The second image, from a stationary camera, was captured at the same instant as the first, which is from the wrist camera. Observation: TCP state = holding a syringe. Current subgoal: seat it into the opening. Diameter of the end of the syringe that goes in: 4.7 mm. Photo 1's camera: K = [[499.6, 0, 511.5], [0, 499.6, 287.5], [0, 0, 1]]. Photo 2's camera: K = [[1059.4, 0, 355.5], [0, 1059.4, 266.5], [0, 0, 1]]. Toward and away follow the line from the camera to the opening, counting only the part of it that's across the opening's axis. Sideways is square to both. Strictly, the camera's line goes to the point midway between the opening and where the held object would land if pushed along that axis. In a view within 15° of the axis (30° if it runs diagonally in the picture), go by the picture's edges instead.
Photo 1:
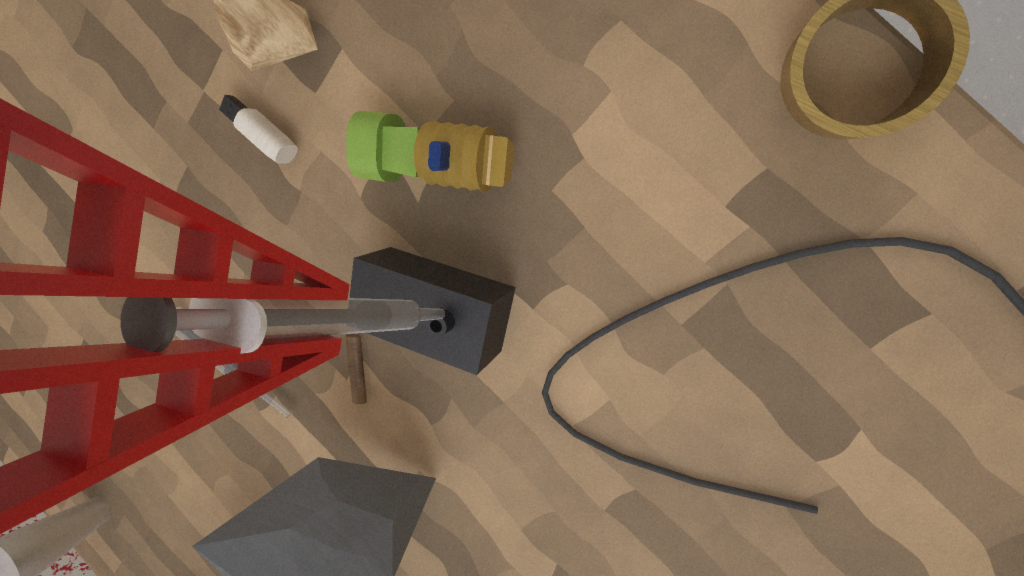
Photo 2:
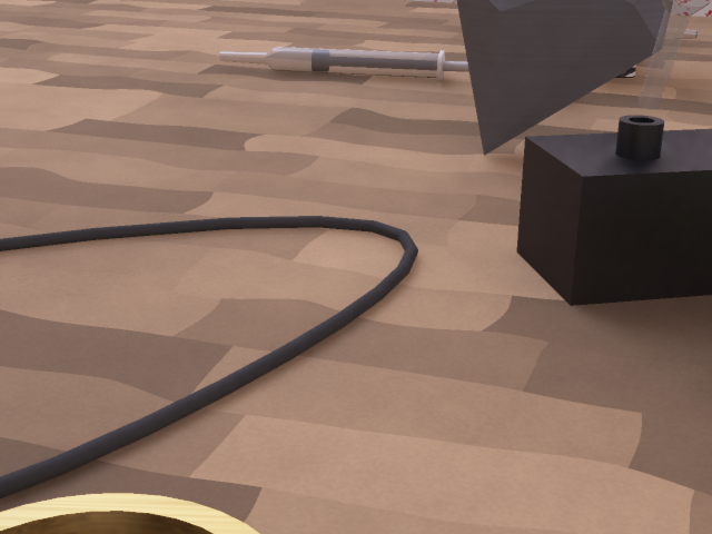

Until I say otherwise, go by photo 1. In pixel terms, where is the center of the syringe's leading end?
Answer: (440, 313)
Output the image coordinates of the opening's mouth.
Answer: (435, 326)
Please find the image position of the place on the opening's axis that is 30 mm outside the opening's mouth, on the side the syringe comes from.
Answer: (391, 354)
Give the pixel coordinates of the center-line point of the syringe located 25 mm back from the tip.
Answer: (403, 314)
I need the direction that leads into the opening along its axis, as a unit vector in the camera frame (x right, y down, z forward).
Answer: [0.35, -0.24, 0.91]
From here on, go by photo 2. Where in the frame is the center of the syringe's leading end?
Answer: (647, 105)
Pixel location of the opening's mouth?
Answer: (641, 120)
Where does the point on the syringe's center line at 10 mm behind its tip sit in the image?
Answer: (663, 57)
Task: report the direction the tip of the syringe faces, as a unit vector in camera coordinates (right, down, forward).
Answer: [-0.13, 0.80, 0.58]
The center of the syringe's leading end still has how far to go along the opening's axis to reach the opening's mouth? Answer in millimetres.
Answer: 5 mm
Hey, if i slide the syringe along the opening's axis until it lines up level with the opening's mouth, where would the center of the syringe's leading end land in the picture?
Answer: (644, 130)
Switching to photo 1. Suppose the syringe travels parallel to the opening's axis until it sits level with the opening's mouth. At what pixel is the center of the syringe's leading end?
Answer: (446, 310)
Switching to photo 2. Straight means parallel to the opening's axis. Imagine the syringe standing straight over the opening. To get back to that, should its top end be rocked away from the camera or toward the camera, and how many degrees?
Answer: Away from the camera, 12 degrees.
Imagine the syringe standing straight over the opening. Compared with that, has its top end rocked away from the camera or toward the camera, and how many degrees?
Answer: Toward the camera, 12 degrees.
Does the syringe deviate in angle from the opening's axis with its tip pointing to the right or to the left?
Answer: left
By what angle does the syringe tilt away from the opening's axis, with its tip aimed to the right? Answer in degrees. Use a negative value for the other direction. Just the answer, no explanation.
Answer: -11
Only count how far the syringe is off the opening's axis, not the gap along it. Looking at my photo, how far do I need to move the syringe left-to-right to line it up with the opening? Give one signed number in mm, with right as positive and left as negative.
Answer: -1 mm
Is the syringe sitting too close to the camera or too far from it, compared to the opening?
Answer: Too close
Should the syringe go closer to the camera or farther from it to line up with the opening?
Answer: Farther
